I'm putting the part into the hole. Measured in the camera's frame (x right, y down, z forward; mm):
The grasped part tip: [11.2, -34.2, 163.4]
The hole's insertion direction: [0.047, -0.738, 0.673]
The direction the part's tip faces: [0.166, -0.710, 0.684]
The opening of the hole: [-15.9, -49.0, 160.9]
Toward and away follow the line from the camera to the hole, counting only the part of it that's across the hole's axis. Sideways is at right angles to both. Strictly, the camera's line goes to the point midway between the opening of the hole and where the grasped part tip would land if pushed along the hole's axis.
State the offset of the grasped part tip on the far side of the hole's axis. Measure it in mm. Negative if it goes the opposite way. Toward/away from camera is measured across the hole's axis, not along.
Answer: 9.2
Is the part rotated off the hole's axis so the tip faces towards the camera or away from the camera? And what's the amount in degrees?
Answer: 1° away
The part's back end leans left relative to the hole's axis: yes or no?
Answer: Yes
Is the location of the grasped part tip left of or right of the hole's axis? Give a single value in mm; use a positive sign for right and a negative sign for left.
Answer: 28.5
